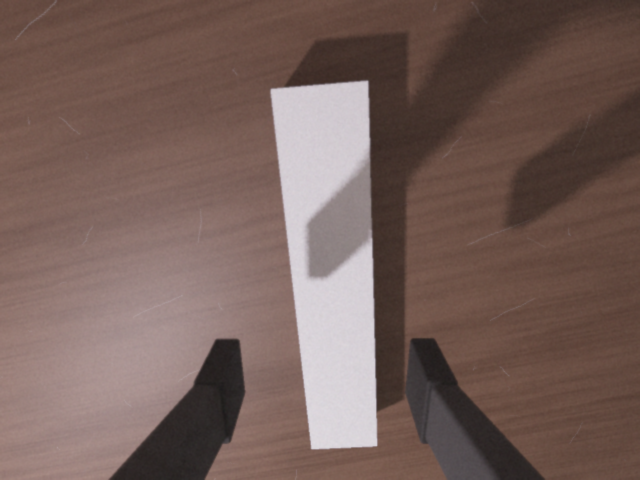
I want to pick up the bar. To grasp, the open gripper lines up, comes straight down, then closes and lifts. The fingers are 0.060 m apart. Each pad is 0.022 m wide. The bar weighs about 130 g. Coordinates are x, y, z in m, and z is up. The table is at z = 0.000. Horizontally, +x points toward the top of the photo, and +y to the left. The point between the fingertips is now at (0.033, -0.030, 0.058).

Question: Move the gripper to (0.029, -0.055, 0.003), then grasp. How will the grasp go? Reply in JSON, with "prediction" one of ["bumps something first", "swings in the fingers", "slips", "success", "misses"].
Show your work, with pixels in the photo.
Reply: Open fingertips: (314, 301) and (427, 301)
Their height above the table: 0.003 m
Way in: a finger hits the bar at (310, 298).
Answer: {"prediction": "bumps something first"}

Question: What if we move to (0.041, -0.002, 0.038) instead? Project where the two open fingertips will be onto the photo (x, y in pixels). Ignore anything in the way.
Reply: (185, 318) and (328, 318)

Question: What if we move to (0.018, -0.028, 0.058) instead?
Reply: (239, 400) and (397, 400)

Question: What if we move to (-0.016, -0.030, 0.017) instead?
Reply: (268, 388) and (380, 388)

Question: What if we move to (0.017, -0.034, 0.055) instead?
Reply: (259, 395) and (412, 395)

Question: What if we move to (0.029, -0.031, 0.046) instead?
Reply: (253, 356) and (401, 356)

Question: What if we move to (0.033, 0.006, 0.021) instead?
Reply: (185, 312) and (310, 311)
